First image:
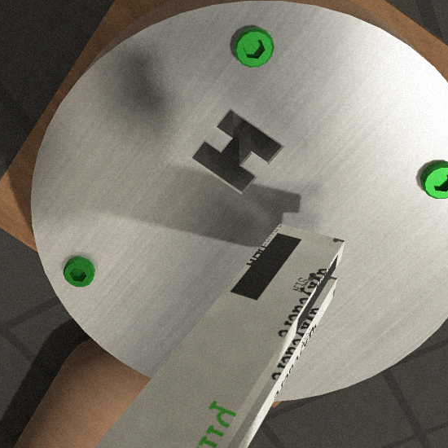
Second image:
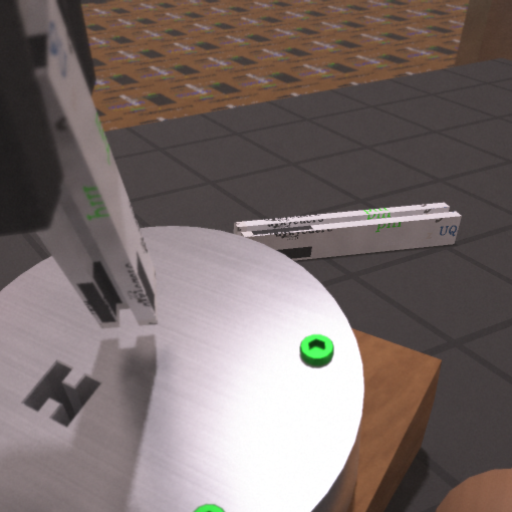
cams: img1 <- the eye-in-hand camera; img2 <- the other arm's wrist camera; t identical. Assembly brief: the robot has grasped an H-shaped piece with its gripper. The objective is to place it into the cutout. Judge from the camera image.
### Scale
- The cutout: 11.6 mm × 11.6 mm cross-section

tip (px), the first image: [306, 259]
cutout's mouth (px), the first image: [236, 152]
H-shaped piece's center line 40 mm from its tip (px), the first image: [216, 390]
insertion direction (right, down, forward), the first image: [0.21, -0.43, 0.88]
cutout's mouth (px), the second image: [61, 392]
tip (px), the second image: [128, 299]
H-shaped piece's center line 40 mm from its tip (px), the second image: [83, 210]
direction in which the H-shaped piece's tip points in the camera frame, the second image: [0.20, 0.34, 0.92]
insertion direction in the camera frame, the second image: [0.21, 0.66, 0.72]
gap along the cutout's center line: 10.5 mm
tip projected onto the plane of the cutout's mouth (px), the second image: [138, 332]
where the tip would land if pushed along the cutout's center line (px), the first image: [301, 232]

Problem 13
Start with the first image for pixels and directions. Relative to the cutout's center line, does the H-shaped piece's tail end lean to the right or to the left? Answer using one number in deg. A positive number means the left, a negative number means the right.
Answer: 21

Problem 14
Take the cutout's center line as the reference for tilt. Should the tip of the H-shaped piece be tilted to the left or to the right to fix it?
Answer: The tip should be tilted to the left.

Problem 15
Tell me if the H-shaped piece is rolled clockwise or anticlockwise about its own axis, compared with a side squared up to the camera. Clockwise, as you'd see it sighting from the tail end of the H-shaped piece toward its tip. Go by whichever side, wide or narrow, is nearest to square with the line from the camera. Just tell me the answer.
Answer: anticlockwise

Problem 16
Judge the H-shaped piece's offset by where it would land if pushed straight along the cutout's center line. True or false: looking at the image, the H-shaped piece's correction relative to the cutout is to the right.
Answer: False

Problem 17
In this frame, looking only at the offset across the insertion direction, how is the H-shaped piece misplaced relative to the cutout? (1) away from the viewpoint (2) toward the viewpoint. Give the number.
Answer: 1

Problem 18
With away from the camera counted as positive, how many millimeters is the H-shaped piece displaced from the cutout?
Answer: 17.7 mm

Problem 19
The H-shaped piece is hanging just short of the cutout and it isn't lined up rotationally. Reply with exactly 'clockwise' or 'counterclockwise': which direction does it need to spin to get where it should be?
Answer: clockwise

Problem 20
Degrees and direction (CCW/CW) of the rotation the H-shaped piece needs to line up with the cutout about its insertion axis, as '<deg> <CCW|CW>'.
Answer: 32 CW
